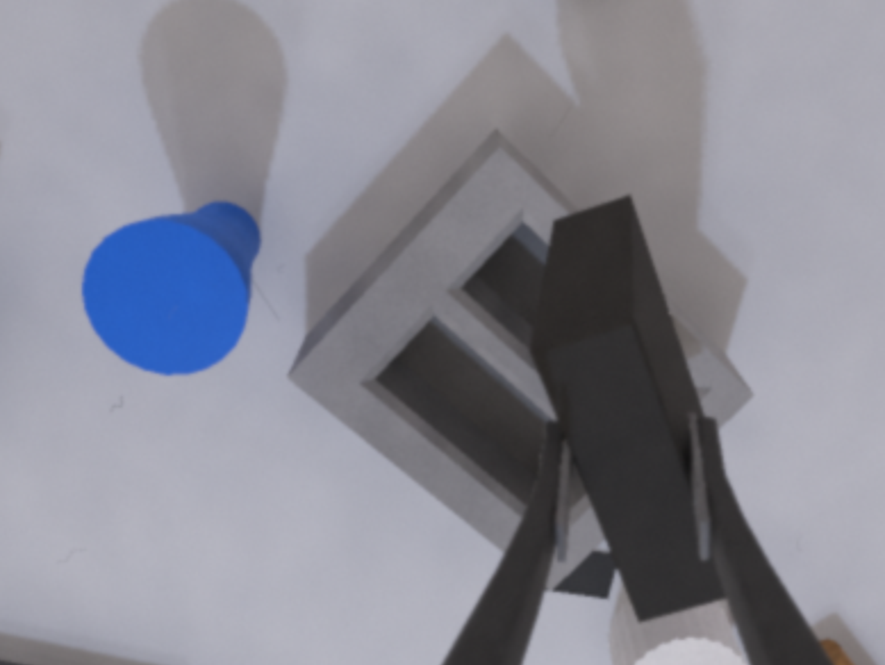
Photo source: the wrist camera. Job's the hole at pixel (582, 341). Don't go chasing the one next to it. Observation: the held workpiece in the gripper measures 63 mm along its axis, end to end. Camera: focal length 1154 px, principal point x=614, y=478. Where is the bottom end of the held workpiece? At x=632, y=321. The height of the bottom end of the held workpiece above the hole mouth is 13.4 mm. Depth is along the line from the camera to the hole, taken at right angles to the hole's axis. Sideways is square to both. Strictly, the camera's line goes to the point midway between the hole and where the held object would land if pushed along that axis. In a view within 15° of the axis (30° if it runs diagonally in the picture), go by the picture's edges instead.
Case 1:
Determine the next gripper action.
Swing the held workpiece's rear end 8° to the right and 2° nearer to the camera, pivoting on its leading end. Roll it 26° anticlockwise, as seen from its rear end. Move the held workpiece 10.2 mm to the left and 4.1 mm further from the camera. Then slide it straight in.

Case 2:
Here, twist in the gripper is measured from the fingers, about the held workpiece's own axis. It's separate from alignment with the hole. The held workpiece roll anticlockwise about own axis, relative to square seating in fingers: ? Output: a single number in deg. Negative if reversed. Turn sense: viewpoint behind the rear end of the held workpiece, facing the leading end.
18

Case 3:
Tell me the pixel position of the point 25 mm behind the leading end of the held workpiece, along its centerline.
x=633, y=375

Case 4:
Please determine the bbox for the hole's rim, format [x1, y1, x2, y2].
[459, 222, 698, 449]

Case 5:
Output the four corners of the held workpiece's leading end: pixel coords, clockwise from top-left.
x=558, y=221, x=628, y=197, x=701, y=413, x=636, y=433

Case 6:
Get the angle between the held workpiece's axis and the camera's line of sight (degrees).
21°

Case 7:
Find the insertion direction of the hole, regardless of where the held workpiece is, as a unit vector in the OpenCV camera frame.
[-0.12, -0.39, 0.91]

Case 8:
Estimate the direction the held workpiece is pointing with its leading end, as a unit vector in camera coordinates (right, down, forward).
[0.00, -0.47, 0.88]

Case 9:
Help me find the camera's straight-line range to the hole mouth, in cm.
22.9 cm

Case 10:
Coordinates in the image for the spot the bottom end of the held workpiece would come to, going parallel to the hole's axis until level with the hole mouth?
x=623, y=303

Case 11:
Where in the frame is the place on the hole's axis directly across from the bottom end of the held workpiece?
x=589, y=362
